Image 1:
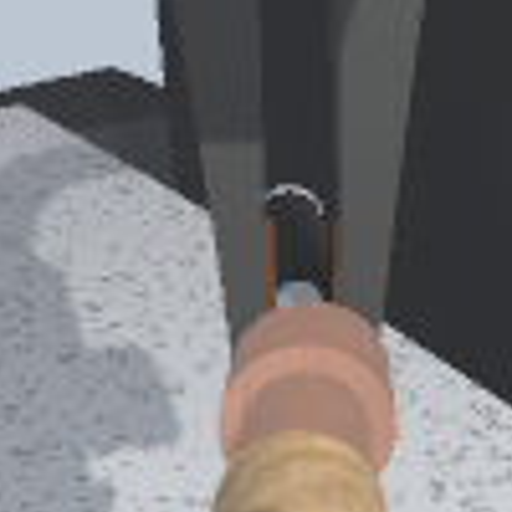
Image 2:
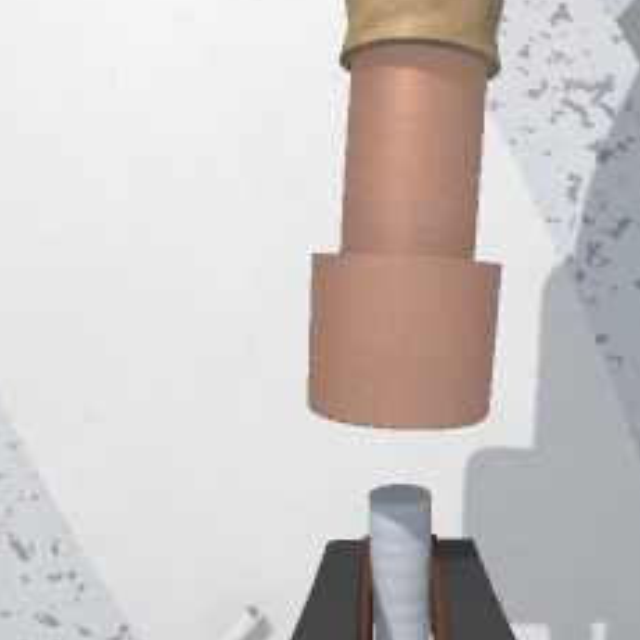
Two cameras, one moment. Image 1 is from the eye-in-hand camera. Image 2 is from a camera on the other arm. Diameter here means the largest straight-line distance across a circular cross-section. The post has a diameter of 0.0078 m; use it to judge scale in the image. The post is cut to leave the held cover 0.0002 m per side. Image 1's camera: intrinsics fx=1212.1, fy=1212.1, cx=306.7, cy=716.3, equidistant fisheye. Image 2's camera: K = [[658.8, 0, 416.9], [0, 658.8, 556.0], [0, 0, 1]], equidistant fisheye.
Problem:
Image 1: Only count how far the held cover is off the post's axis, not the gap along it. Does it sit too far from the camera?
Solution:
No.
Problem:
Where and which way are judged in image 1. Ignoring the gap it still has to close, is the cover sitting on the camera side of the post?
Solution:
Yes
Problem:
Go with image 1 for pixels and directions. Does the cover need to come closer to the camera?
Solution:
No.
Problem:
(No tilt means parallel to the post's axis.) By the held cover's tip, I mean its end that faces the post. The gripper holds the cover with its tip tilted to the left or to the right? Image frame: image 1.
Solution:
The tip is tilted to the right.
